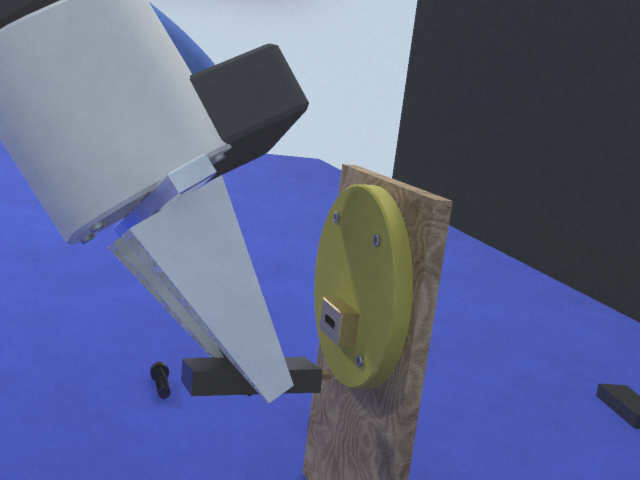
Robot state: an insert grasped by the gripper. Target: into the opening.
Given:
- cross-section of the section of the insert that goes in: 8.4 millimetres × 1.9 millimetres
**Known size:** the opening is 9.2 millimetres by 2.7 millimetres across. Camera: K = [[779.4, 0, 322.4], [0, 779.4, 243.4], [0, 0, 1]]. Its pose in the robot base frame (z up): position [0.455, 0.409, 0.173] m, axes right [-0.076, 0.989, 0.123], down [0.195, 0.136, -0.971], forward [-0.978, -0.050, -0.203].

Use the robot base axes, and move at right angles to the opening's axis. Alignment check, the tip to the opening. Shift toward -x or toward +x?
-x

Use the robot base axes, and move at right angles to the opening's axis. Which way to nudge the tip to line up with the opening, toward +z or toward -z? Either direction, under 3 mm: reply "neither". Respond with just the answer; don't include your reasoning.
+z

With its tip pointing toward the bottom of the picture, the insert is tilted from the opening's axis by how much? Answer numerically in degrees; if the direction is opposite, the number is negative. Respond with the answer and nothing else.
0

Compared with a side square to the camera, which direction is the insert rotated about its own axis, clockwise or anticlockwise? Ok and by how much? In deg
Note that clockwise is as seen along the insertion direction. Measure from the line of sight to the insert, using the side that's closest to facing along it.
Clockwise, 15 degrees

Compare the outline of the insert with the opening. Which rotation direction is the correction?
Clockwise

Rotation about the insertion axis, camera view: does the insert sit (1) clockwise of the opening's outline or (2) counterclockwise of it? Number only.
2

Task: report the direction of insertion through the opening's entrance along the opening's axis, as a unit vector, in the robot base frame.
[-0.41, 0.91, 0.00]

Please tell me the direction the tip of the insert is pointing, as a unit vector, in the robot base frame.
[-0.41, 0.91, 0.00]

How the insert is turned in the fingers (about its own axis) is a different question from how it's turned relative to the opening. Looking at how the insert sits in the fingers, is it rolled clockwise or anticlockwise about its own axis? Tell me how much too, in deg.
Clockwise, 11 degrees

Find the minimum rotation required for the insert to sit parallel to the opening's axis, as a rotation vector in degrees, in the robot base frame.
[0, 0, 0]

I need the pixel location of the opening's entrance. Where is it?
(329, 321)

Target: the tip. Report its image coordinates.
(327, 373)

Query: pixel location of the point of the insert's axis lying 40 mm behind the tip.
(210, 376)

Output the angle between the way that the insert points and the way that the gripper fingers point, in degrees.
57 degrees

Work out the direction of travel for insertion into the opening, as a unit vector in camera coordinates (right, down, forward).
[0.93, 0.04, 0.36]

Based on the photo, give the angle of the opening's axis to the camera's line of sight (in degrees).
68 degrees

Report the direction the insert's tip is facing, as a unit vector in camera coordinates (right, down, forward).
[0.93, 0.04, 0.36]

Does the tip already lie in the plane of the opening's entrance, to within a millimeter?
Yes

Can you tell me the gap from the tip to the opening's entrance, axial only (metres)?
0.0002 m

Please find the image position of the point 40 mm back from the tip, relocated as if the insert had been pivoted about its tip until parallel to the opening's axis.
(210, 376)

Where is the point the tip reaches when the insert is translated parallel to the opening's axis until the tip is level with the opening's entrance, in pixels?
(327, 373)

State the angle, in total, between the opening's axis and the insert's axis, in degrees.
0 degrees
